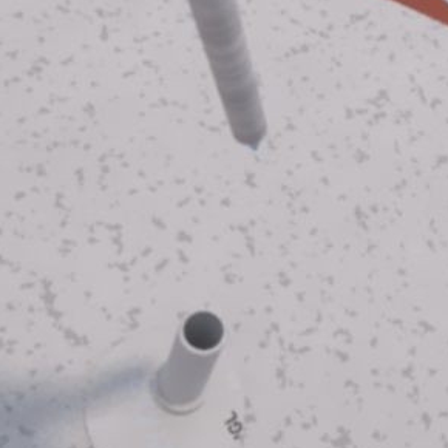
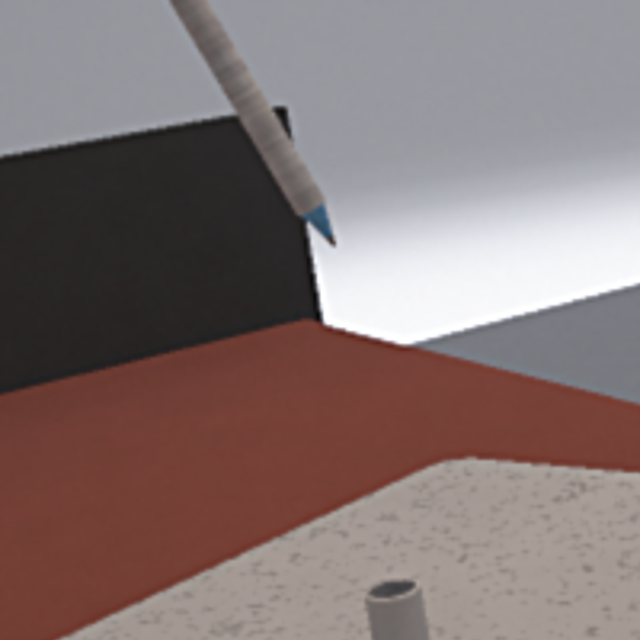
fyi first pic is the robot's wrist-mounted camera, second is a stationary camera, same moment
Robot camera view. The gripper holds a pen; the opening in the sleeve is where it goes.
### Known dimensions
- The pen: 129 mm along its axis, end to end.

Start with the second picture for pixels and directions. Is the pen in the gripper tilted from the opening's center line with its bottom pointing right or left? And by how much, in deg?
Right, 21 degrees
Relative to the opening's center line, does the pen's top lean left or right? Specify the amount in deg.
Left, 21 degrees
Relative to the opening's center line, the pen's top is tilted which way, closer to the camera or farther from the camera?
Closer
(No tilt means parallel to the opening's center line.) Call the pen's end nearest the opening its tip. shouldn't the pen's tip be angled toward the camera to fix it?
yes
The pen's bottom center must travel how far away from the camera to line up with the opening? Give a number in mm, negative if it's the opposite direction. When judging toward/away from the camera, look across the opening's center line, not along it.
-6.7
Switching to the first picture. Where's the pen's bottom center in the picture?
[255, 149]
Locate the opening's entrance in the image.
[203, 330]
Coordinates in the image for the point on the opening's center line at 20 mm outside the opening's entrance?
[215, 301]
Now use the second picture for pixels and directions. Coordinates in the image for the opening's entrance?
[392, 588]
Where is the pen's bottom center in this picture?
[335, 246]
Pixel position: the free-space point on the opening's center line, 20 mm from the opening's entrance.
[379, 513]
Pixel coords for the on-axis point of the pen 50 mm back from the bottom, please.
[228, 68]
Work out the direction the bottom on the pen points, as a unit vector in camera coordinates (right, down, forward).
[0.48, 0.84, 0.23]
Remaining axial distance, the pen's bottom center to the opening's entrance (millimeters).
86.8 mm
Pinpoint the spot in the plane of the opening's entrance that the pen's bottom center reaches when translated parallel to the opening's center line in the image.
[392, 579]
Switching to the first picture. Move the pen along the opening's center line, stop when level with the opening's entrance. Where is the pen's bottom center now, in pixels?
[196, 309]
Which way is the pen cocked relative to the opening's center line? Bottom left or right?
Right
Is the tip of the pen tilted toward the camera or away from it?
away
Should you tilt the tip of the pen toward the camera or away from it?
toward
